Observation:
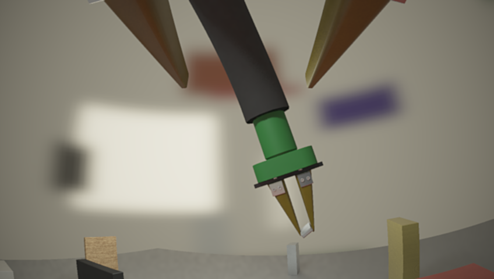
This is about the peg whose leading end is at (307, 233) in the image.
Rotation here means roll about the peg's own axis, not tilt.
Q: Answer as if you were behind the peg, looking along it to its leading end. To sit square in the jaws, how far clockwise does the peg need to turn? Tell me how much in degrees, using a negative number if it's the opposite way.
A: -23

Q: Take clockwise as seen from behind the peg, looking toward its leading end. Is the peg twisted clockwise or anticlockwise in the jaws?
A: clockwise
